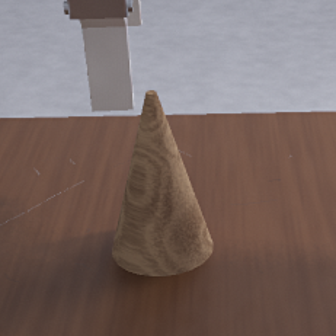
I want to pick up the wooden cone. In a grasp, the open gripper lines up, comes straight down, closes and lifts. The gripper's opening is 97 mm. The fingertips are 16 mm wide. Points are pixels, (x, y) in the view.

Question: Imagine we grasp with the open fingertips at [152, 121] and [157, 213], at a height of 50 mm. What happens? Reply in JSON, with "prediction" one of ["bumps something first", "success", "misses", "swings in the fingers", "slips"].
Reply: {"prediction": "success"}
